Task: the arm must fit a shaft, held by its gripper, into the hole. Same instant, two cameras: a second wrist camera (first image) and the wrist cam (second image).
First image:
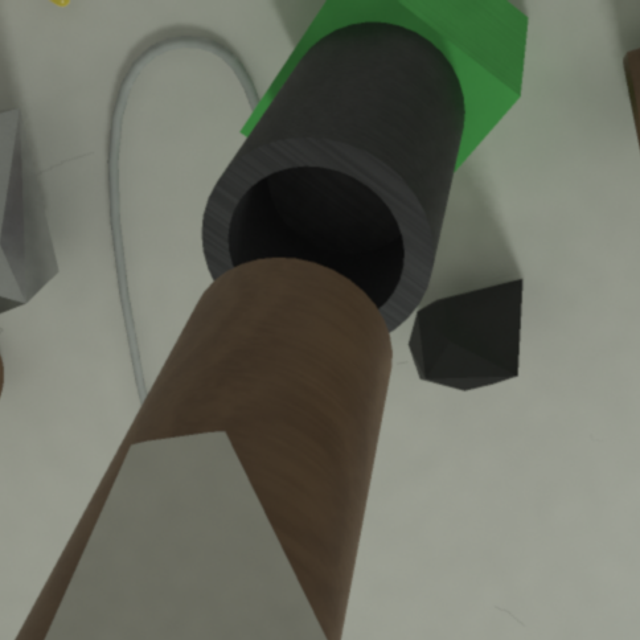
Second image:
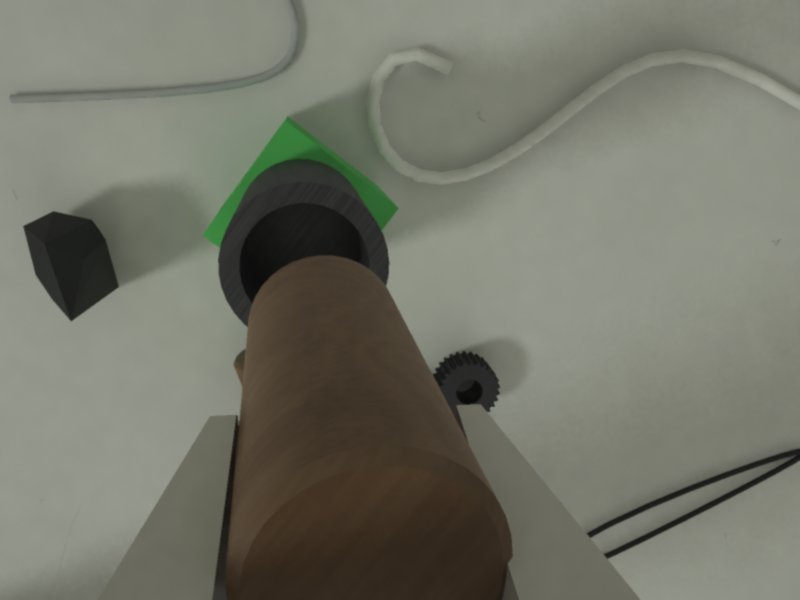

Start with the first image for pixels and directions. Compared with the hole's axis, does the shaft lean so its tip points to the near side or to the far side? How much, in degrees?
far side, 2°
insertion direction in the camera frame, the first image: [0.24, -0.59, 0.77]
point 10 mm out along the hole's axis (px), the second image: [305, 277]
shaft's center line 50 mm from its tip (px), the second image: [349, 453]
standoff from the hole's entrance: 34.2 mm
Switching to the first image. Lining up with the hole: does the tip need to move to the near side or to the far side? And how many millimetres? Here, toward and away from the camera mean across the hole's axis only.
far side, 4.3 mm
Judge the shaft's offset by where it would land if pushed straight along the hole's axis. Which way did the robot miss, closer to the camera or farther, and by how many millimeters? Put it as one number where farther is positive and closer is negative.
-4.3 mm
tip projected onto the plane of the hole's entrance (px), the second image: [318, 282]
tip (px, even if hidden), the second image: [323, 325]
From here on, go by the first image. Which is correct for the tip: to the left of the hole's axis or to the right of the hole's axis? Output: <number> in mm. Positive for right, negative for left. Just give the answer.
2.3
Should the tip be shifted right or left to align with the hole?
left
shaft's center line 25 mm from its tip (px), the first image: [252, 453]
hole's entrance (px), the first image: [314, 251]
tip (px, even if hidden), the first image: [290, 345]
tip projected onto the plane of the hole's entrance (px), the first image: [335, 236]
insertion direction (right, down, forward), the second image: [-0.14, -0.27, 0.95]
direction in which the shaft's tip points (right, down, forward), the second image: [-0.17, -0.31, 0.94]
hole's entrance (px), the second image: [305, 267]
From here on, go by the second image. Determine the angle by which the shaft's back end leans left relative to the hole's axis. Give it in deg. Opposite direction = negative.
-2
